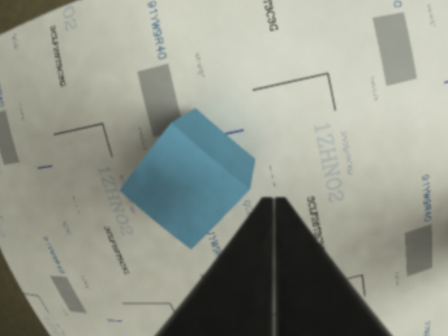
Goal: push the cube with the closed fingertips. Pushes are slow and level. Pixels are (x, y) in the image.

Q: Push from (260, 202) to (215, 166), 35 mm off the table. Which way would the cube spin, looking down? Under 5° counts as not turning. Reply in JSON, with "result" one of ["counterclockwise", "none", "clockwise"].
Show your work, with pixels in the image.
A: In the image, it goes mostly left.
The center of mass is at (192, 174).
The push's line passes above the center of mass.
Pushing left, above the center of mass, turns it counterclockwise.
Answer: {"result": "counterclockwise"}
